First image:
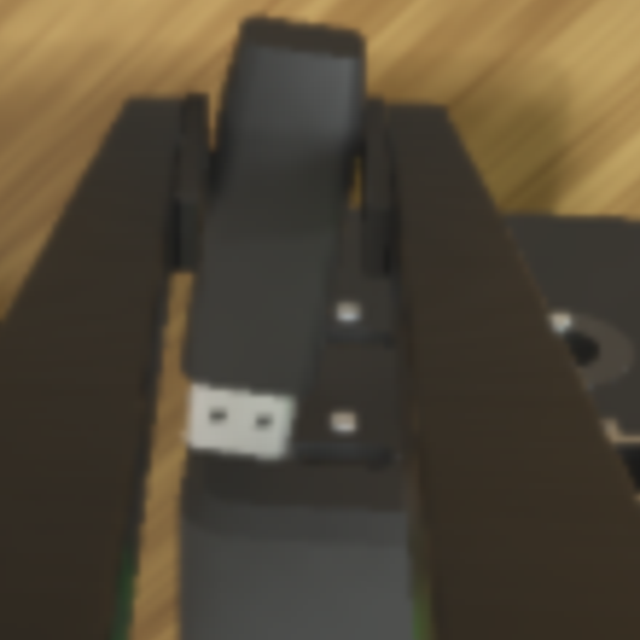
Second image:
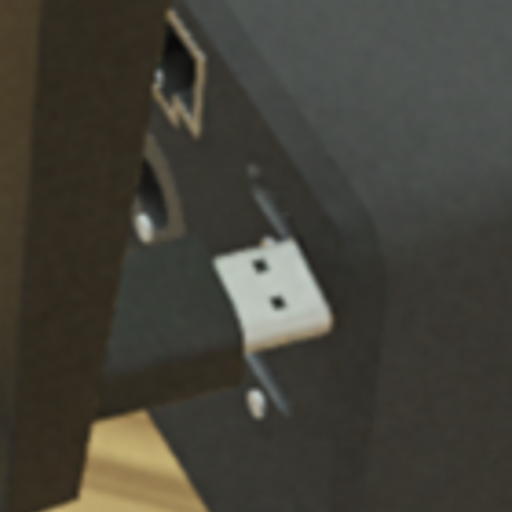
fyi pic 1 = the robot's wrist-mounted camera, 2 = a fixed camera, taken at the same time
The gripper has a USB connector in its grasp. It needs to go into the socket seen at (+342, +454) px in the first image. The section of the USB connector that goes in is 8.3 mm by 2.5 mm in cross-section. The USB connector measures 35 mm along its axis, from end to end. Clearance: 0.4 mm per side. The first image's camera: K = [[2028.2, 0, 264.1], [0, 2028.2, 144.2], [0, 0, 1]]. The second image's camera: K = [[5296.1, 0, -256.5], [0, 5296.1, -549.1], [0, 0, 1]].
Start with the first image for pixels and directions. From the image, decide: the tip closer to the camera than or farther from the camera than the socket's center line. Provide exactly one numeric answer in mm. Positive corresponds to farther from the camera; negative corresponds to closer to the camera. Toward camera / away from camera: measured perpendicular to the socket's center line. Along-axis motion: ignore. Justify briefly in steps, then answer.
The first image: tip at [235, 445], socket at [342, 454]
The second image: tip at [312, 284], socket at [276, 212]
Let g be the gap along the axis, d the offset away from the first image's camera, and s the offset to the right in the first image
s ≈ -8.6 mm
In the first image it looks 0.3 mm out along the axis: 0.82 g + 0.57 d + 0.02 s = 0.3
In the second image it looks 5.7 mm across the axis (down is positive): 0.61 d - 0.79 s = 5.7
Solving: g = 1.8 mm, d = -1.8 mm
Final answer: -1.8
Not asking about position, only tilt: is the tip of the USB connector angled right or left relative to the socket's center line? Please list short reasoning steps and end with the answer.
Tip at [235, 445]
30 mm back along its center line: [292, 104]
If it were straight, that would be at [239, 103]
The difference has a component of 52.6 px right
At about 13.6 px/mm, that's 52.6 / 13.6 = 3.9 mm
Its tail end leans asin(3.9 / 30) = 7° that way, so its tip points left
Final answer: left
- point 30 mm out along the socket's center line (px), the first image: [355, 118]
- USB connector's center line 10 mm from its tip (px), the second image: [182, 318]
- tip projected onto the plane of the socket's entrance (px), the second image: [333, 277]
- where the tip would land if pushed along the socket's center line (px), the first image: [234, 464]
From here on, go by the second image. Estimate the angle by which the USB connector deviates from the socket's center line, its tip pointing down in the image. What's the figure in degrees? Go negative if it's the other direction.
5
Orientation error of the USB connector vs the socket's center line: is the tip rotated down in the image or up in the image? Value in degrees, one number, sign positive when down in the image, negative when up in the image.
5
